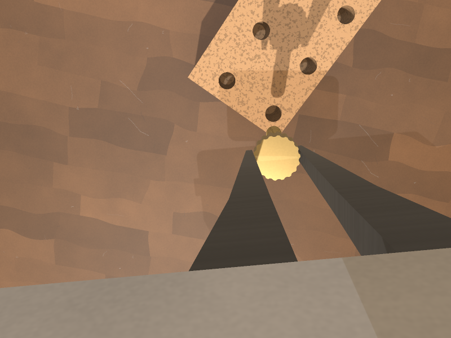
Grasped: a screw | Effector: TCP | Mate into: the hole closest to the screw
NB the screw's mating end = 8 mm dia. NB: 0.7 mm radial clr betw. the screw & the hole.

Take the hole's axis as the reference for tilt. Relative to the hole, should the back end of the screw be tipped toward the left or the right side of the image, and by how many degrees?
Toward the right side, 5.0 degrees
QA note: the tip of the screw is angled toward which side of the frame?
Right
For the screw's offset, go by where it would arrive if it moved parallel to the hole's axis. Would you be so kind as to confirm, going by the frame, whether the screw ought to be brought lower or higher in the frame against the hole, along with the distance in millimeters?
Higher, 6.0 mm
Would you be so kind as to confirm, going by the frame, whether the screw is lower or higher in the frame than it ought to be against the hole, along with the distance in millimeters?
Lower, 6.0 mm
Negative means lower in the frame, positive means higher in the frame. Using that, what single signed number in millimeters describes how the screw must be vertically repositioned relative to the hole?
+6.0 mm
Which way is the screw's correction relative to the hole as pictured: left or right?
Right
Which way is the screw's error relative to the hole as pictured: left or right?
Left
